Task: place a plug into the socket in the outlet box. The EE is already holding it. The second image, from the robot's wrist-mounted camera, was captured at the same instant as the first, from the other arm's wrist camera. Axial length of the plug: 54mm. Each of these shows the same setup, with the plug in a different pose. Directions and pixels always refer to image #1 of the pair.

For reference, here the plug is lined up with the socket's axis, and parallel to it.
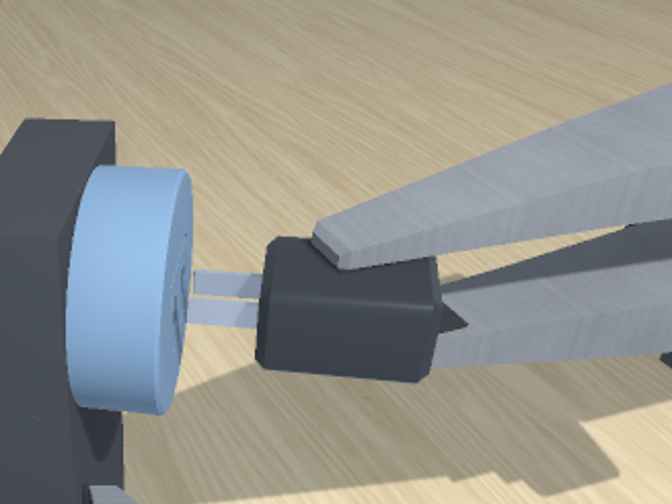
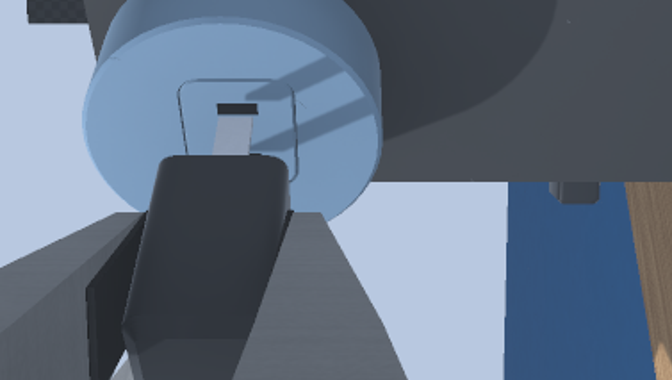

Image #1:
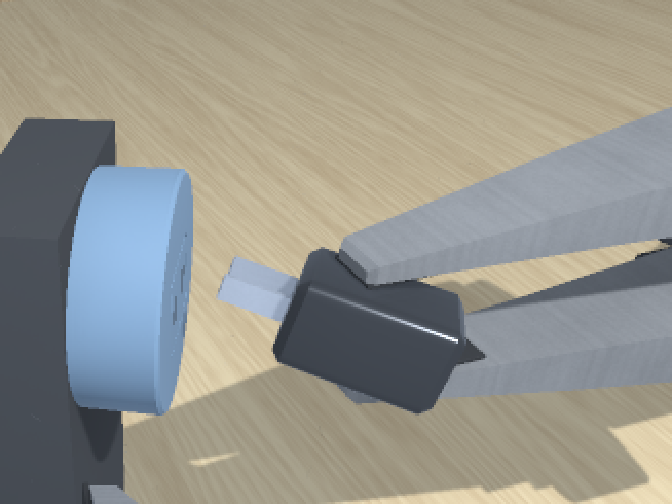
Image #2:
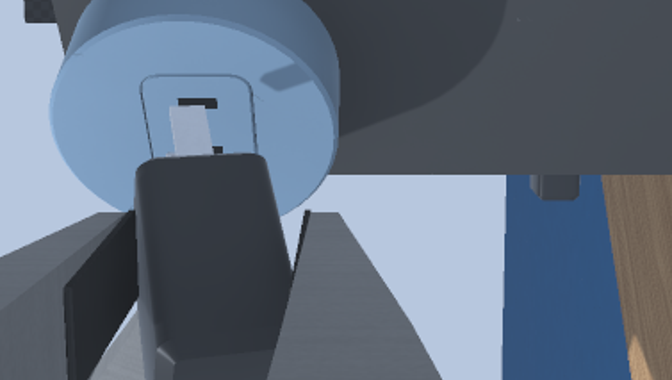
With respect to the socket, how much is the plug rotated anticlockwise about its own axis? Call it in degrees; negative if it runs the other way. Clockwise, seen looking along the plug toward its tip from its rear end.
-10
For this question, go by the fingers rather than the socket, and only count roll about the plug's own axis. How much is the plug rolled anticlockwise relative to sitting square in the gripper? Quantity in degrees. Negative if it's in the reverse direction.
-11
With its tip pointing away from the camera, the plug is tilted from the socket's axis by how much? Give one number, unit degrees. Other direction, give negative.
-1
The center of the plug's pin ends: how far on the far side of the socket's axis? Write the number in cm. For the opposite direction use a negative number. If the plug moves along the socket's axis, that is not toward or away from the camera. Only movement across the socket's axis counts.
+0.62
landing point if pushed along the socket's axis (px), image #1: [183, 273]
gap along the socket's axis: 1.01 cm

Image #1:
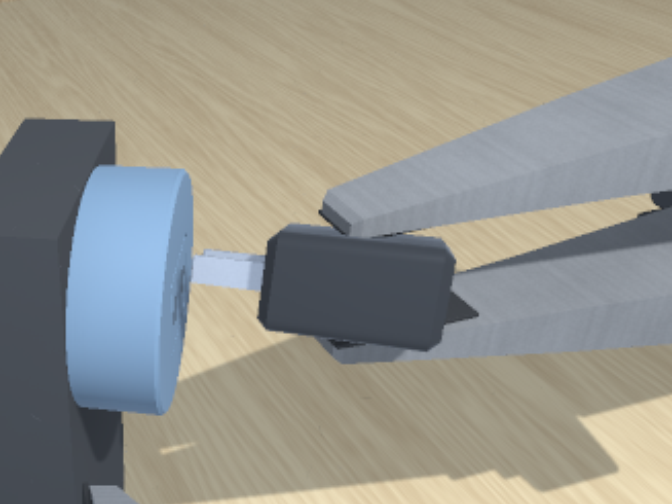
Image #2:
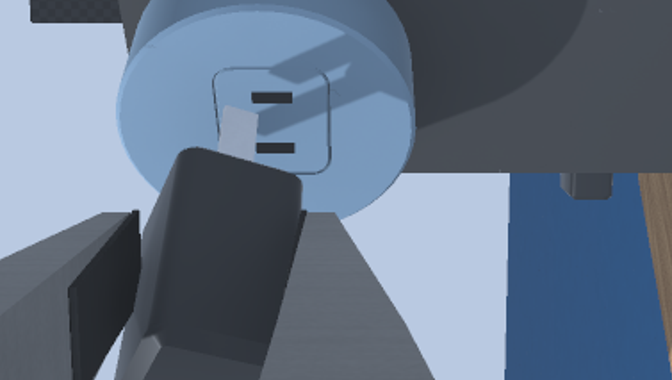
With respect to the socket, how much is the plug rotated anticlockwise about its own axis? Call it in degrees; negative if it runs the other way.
-23
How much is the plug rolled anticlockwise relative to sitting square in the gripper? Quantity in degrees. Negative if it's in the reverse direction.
-23
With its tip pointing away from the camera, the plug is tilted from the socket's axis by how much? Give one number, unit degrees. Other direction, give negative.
+5
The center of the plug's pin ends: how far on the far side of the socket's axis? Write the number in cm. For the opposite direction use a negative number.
-0.32
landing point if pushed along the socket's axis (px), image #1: [180, 263]
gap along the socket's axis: 0.40 cm
